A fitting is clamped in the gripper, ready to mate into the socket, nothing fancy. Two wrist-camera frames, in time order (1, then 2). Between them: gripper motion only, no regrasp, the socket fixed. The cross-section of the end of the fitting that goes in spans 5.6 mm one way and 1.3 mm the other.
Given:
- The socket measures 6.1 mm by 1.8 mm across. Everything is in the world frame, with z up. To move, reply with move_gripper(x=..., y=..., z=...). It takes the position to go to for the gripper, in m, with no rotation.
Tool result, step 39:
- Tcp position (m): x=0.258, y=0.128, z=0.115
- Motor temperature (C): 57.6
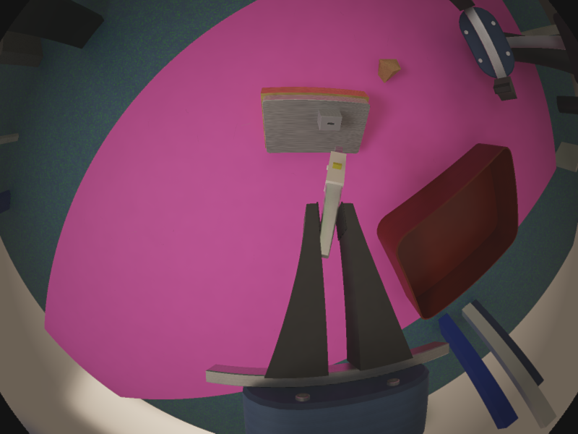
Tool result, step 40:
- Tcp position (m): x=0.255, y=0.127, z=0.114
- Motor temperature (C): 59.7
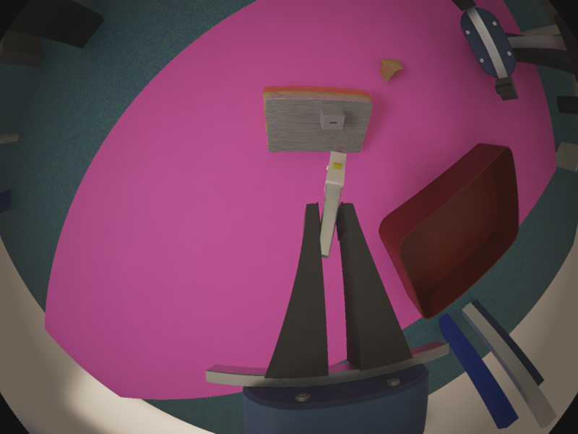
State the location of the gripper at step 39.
x=0.258, y=0.128, z=0.115
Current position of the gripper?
x=0.255, y=0.127, z=0.114
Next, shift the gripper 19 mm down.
move_gripper(x=0.255, y=0.127, z=0.095)
